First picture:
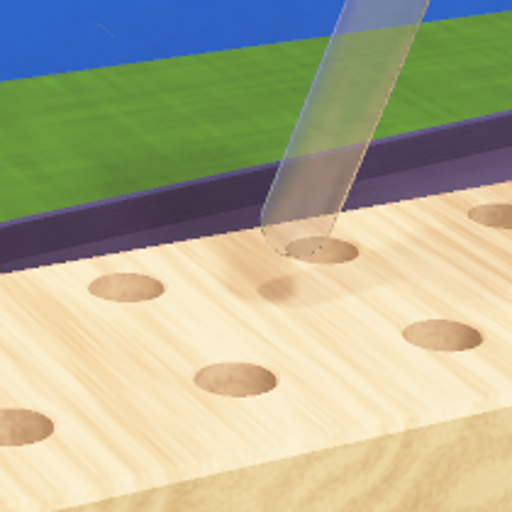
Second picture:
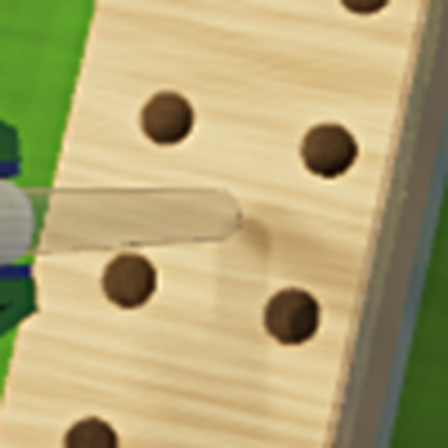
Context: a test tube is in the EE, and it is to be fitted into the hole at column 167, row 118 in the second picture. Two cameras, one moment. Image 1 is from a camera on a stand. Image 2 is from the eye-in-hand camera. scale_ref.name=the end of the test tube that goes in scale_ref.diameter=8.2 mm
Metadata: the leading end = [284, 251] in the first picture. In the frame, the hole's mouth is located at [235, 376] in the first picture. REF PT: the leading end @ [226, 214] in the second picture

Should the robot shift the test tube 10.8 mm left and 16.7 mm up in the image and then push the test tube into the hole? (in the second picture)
No. Tilt the test tube's back end 16° right and 8° up in the image, pivoting on its leading end. Then make that move, and slide it straight in.
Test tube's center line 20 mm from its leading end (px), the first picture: [347, 99]
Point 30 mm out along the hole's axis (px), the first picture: [247, 110]
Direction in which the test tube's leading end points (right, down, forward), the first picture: [-0.30, 0.74, 0.61]
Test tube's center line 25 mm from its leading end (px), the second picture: [146, 217]
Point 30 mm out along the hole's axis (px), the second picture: [122, 76]
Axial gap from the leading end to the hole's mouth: 6.7 mm
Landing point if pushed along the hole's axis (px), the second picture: [233, 220]
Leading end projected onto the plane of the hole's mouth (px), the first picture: [281, 304]
